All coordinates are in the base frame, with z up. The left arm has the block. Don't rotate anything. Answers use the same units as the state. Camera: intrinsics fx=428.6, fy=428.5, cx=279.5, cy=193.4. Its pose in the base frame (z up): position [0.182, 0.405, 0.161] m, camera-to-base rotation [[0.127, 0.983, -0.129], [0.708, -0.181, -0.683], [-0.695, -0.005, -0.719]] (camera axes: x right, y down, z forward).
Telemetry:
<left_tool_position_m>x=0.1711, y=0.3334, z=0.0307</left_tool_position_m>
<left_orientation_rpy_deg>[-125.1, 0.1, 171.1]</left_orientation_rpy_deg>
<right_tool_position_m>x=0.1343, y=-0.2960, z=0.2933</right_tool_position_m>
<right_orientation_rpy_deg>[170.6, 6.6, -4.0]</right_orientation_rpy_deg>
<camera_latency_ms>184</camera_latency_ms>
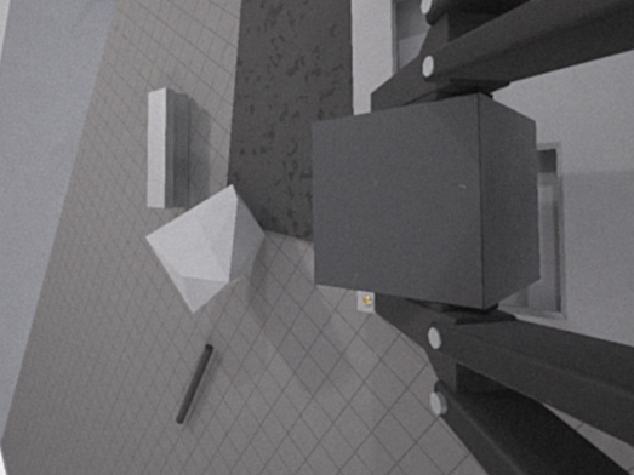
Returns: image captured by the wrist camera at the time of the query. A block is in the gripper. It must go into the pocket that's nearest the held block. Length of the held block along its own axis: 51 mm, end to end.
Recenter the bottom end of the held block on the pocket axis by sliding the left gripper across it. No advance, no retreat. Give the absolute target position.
x=0.1814, y=0.3288, z=0.0307

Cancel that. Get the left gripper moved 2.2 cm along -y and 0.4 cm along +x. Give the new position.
x=0.1751, y=0.3114, z=0.0307
